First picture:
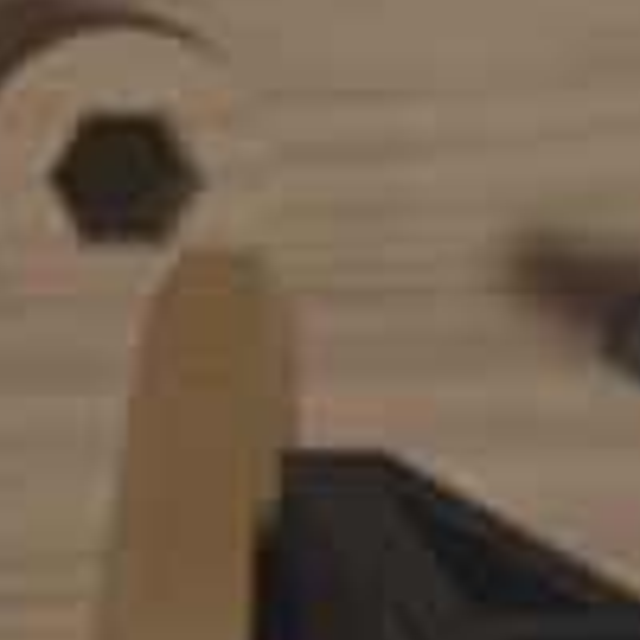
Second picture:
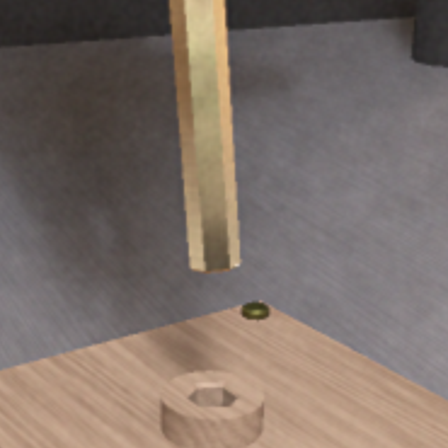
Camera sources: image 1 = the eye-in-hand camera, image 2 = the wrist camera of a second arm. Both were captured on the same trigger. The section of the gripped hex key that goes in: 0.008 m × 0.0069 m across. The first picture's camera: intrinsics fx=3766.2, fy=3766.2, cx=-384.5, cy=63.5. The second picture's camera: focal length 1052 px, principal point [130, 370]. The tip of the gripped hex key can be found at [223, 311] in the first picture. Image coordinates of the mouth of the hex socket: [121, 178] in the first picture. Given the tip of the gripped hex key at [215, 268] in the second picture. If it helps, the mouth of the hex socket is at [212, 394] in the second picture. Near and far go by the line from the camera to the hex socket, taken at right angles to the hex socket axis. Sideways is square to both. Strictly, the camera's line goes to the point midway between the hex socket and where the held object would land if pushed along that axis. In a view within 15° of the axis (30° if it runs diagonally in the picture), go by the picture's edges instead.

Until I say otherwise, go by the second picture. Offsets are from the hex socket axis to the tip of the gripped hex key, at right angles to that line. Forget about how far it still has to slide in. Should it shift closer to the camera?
No
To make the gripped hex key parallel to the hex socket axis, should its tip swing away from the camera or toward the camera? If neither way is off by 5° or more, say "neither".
Away
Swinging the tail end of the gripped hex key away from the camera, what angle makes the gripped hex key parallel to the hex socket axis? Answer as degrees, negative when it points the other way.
-9
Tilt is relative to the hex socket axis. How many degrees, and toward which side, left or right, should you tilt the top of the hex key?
5 degrees, right
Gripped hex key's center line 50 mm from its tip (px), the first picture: [196, 619]
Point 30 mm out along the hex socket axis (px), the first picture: [200, 311]
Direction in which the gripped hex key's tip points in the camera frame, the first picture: [0.18, -0.18, 0.97]
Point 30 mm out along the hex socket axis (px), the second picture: [216, 226]
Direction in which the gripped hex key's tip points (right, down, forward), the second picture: [0.09, 0.95, 0.30]
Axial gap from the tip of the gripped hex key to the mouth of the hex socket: 24.0 mm
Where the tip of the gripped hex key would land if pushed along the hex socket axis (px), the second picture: [212, 401]
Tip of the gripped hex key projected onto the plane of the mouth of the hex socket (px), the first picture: [157, 205]
